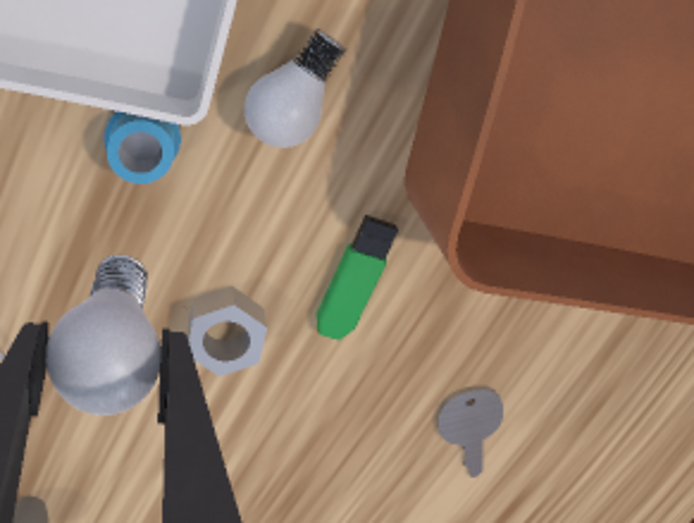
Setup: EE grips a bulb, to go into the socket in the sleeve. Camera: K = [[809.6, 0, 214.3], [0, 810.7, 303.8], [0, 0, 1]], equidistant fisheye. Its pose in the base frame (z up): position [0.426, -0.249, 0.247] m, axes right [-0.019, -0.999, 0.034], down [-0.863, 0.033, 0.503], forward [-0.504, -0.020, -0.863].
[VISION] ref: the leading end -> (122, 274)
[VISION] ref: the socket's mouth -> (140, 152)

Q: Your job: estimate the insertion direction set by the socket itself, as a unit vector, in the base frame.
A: [0.00, 0.00, -1.00]
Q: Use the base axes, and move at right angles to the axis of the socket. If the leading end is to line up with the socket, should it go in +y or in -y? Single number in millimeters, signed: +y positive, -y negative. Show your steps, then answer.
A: Move right ≈ 0.1 mm, along [-0.19, -0.98, 0.00]
Move away from the camera ≈ -3.5 mm, along [-0.98, 0.19, 0.00]
y: 0.1 × -0.98 + -3.5 × 0.19 = -0.8 mm
Answer: -0.8
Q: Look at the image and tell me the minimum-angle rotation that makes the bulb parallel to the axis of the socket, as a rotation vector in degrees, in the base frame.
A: [6, 12, 0]
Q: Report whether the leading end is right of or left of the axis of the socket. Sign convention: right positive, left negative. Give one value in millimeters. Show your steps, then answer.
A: Leading end at (122, 274), socket at (140, 152)
Gap along the axis ≈ 71.5 mm
Pushed straight in, it lands at (138, 163)
Its miss has a component of 0.2 px left
Scale that way ≈ 3.29 px/mm
Offset = 0.2 / 3.29 = 0.1 mm
Answer: -0.1
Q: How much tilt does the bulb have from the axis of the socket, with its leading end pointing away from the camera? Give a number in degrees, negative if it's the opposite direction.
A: -13
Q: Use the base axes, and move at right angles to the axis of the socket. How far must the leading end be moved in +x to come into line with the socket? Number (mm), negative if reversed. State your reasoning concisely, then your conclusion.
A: Move right ≈ 0.1 mm, along [-0.19, -0.98, 0.00]
Move away from the camera ≈ -3.5 mm, along [-0.98, 0.19, 0.00]
x: 0.1 × -0.19 + -3.5 × -0.98 = 3.4 mm
Answer: 3.4
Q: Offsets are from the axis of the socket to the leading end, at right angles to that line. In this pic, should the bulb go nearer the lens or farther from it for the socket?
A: Nearer
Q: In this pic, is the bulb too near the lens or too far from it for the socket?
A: Too far
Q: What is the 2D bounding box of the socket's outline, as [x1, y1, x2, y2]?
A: [118, 131, 162, 173]
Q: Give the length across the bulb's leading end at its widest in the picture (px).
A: 51 px
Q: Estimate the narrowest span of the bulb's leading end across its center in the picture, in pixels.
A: 38 px
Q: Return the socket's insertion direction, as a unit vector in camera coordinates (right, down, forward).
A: [-0.03, -0.50, 0.86]
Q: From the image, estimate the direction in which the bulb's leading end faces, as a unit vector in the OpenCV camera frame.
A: [0.06, -0.67, 0.74]
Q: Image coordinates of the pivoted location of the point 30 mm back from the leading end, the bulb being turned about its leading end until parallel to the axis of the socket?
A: (112, 347)
